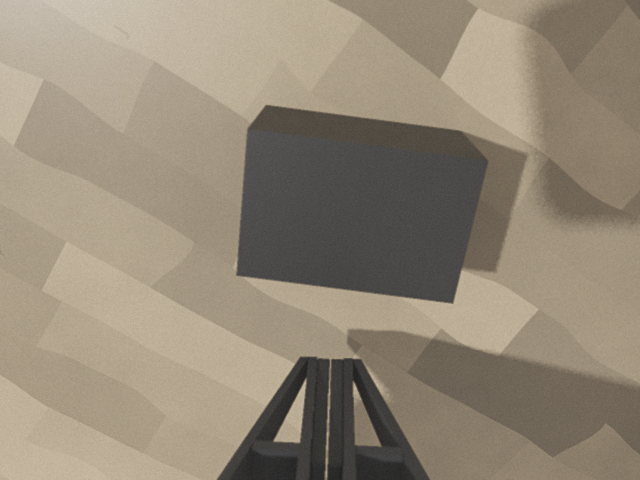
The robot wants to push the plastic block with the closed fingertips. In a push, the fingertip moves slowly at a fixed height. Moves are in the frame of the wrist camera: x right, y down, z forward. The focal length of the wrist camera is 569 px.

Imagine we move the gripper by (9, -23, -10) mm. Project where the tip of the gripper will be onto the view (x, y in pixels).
(382, 249)

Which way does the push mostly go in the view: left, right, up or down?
up

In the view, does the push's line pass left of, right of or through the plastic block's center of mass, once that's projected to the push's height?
Right of it

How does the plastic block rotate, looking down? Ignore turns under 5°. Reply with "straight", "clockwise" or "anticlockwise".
anticlockwise

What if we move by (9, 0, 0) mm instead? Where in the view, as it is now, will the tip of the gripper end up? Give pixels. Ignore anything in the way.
(374, 366)
